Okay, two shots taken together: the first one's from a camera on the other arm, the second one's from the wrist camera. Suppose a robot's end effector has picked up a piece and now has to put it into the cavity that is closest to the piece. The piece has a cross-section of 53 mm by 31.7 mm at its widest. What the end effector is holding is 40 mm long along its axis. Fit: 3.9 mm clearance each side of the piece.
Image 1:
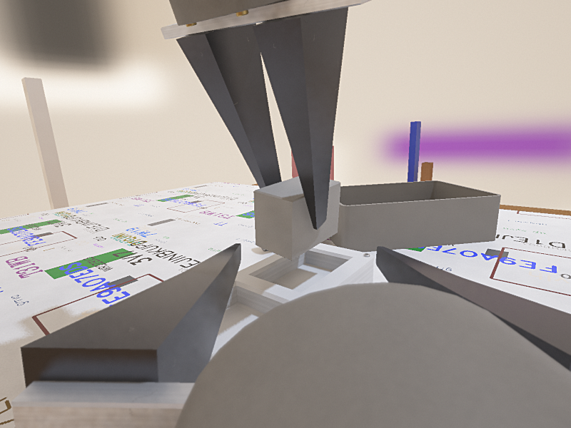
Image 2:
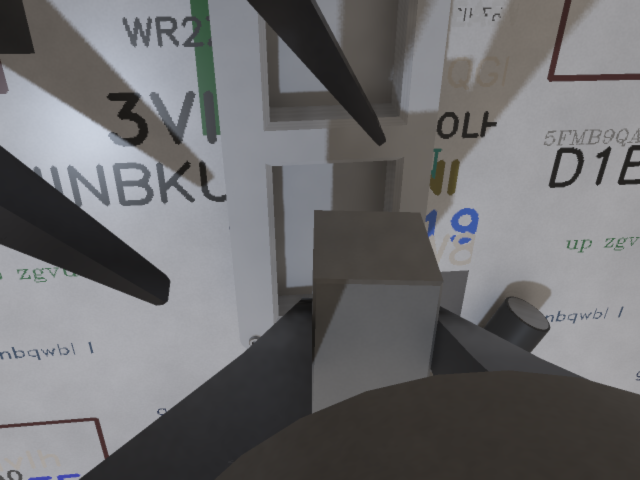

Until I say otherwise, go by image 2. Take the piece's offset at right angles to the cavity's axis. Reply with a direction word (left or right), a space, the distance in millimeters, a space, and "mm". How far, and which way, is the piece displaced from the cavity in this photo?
right 5.6 mm
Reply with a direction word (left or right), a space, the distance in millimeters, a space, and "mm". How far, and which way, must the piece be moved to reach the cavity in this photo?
left 5.6 mm
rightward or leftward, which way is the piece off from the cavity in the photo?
rightward
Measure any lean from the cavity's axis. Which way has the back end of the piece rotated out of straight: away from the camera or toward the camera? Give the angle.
Toward the camera, 6°
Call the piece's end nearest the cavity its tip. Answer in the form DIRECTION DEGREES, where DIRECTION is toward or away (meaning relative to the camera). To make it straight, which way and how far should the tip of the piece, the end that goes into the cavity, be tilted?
toward 6
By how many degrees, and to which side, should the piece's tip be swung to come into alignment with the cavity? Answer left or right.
5 degrees, left
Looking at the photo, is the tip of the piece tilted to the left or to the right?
To the right.
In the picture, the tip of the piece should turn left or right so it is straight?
left
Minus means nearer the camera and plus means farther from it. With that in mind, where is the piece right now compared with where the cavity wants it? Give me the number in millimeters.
+5.5 mm
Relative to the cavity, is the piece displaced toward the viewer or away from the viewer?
Away from the viewer
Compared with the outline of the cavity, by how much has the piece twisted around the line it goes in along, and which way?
Clockwise, 2°.
